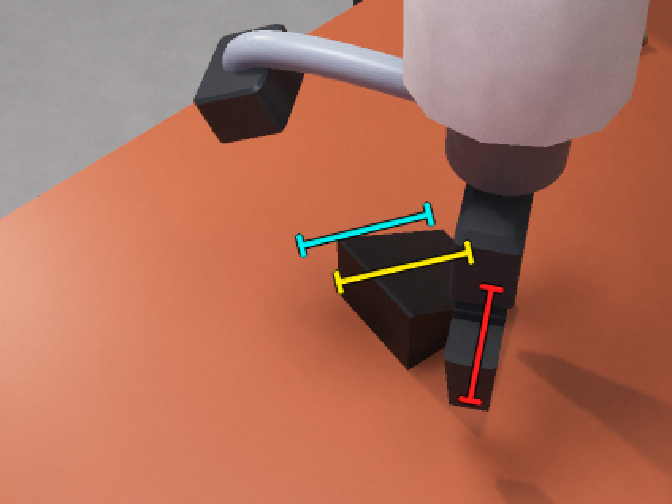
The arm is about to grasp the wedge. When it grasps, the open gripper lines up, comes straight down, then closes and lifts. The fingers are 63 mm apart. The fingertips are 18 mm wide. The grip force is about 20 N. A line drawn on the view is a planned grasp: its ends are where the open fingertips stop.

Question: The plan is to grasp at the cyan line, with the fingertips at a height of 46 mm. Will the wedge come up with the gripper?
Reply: No.
